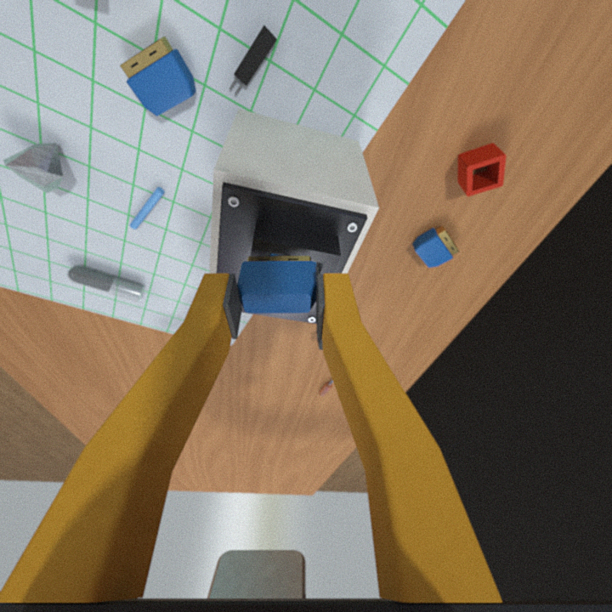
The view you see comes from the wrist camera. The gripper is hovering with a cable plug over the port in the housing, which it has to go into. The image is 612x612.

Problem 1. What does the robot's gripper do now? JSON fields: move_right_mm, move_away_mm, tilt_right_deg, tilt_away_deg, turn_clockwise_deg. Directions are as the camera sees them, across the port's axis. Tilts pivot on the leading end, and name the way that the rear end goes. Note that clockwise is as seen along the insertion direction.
{"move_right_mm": 5.9, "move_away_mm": 5.2, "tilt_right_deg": 0, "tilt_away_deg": 5, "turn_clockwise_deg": 14}
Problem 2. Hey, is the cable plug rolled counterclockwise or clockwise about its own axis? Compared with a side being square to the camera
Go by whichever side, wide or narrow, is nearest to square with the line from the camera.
counterclockwise
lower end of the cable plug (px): (279, 263)
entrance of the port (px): (293, 264)
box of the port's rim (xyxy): [262, 252, 324, 275]
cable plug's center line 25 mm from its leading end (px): (276, 303)
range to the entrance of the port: 14.3 cm
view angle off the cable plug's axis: 36.8°
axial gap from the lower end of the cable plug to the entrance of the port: 6 mm
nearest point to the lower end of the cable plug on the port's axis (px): (292, 272)
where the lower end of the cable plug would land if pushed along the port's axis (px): (280, 254)
